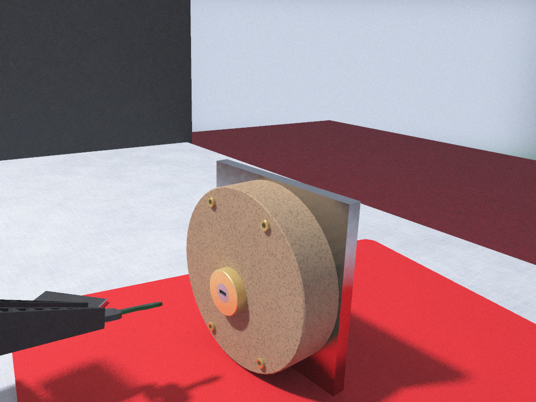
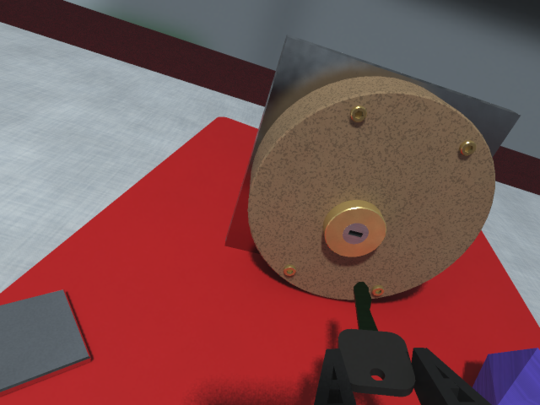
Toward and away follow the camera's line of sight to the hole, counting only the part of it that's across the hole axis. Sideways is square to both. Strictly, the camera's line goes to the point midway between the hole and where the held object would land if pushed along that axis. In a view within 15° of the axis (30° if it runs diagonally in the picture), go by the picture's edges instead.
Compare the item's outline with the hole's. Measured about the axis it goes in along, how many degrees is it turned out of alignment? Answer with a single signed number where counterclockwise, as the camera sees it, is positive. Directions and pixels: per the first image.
+17 degrees

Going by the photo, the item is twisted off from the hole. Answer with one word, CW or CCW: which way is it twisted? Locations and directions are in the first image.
CCW

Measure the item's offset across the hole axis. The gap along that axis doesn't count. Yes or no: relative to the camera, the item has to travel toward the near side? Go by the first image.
Yes

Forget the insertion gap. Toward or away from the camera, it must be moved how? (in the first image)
Toward the camera

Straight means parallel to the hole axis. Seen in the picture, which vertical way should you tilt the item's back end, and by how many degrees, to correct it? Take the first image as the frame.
Down, 7°

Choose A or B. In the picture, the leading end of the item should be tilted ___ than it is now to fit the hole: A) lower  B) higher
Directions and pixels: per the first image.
B

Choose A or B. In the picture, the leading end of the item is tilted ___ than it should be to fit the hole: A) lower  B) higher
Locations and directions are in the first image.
A

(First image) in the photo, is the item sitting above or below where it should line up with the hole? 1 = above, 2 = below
1

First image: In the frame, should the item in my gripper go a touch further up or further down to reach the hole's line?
down

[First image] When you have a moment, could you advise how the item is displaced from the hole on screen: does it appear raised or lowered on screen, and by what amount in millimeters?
Raised, 6 mm

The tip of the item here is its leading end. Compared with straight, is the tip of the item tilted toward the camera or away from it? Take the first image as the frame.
The tip is tilted 5° toward the camera.

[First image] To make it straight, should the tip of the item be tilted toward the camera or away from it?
The tip should be tilted 5° away from the camera.

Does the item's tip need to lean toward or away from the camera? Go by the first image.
It needs to lean away from the camera.
